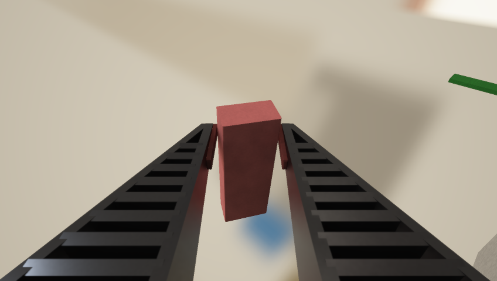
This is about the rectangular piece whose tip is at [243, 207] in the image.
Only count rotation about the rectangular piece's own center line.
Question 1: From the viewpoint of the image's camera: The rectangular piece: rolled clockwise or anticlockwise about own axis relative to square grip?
Anticlockwise

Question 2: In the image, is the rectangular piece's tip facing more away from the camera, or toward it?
Away

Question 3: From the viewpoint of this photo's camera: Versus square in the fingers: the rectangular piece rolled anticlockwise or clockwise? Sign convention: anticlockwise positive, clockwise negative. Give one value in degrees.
+16

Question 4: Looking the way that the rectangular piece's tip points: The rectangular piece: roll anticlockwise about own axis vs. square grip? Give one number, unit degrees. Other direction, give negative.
+16

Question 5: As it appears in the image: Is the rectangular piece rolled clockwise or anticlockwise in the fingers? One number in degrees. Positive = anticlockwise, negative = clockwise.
+16
